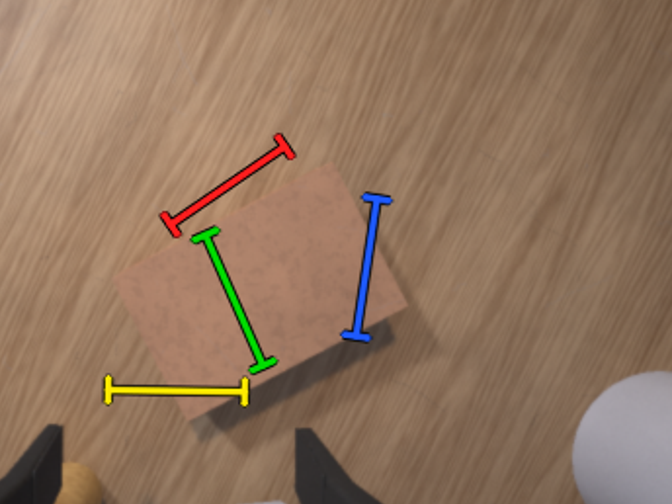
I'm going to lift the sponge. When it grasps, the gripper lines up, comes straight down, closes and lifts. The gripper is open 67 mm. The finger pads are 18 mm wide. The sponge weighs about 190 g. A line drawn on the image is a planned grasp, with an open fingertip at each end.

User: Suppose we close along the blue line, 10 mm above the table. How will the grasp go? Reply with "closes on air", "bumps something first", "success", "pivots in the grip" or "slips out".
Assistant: slips out
